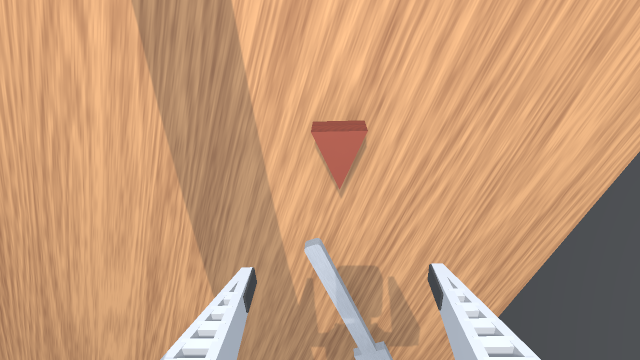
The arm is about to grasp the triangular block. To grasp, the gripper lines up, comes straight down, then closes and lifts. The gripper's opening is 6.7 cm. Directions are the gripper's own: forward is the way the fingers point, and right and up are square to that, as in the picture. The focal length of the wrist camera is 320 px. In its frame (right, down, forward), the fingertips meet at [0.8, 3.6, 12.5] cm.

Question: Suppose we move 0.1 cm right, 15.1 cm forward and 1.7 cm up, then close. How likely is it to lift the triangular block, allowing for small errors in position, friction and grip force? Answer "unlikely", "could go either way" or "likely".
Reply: could go either way
